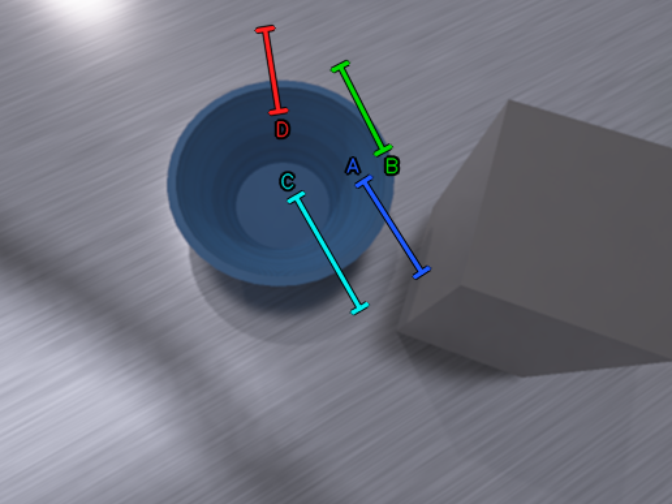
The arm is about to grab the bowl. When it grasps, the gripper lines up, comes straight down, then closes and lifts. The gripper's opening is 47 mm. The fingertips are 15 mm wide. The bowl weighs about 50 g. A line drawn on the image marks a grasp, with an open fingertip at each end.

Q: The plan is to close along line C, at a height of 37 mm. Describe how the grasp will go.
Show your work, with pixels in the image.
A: Open fingertips: (296, 197) and (359, 308)
Way in: clear.
Between the pads: nothing. They close 3 mm short of it.
Answer: The fingers miss it, and close on air.
